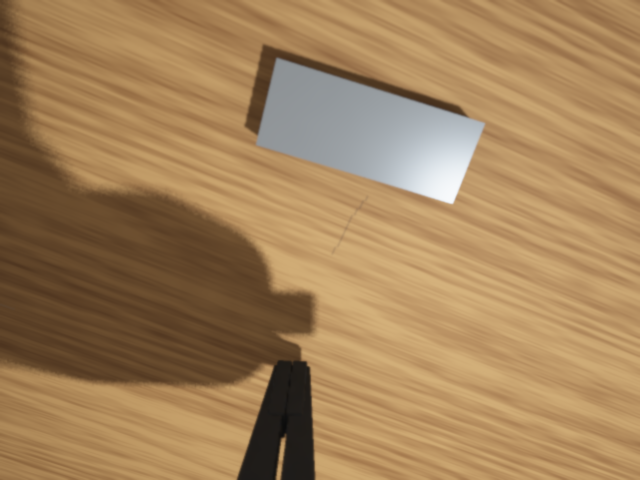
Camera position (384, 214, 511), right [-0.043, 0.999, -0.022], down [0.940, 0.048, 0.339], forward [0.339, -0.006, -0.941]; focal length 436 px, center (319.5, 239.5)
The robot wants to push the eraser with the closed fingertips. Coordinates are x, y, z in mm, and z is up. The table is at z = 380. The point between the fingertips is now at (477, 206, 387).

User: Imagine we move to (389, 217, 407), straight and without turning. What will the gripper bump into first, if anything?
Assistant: Nothing
